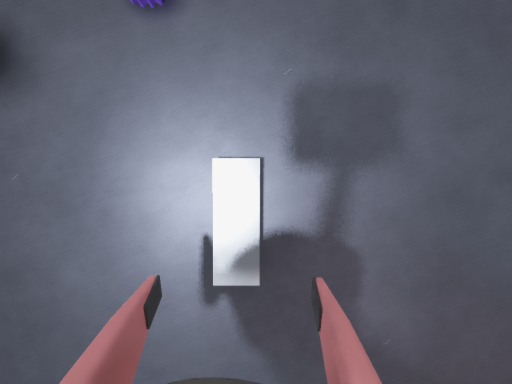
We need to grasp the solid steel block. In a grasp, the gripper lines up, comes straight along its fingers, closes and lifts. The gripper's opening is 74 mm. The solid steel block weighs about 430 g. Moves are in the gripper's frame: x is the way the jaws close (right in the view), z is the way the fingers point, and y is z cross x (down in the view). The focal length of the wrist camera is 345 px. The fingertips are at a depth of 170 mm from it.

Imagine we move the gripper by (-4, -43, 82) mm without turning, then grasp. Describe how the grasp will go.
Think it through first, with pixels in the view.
Open fingertips: (181, 152) and (293, 153)
Their height above the table: 27 mm
Way in: clear.
Between the pads: nothing. They close 6 mm short of it.
Answer: The fingers miss it, and close on air.
